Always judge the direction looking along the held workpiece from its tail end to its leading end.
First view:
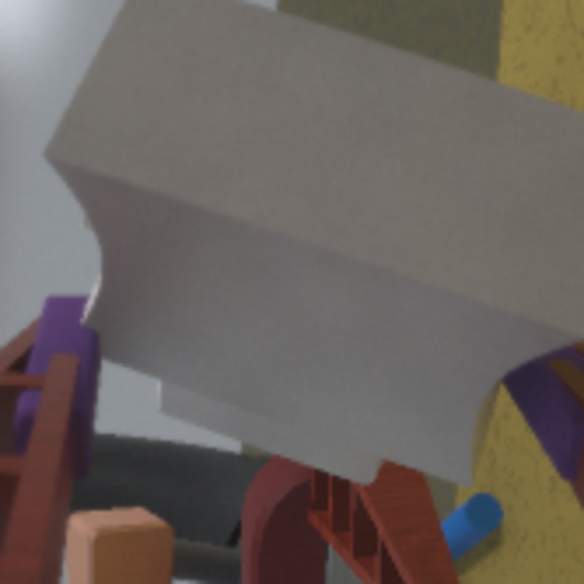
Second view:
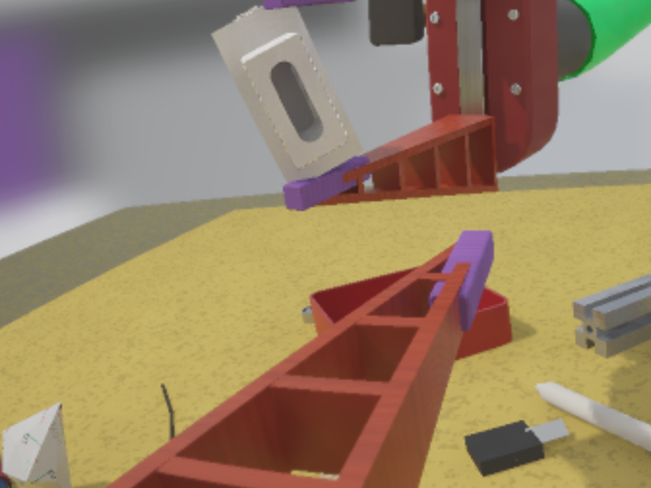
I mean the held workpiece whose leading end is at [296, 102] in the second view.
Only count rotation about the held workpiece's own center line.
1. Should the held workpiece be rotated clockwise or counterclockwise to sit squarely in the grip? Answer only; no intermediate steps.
Counterclockwise
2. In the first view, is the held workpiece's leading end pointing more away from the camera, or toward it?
Away
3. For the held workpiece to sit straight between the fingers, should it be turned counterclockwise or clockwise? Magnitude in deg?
20.3 deg counterclockwise
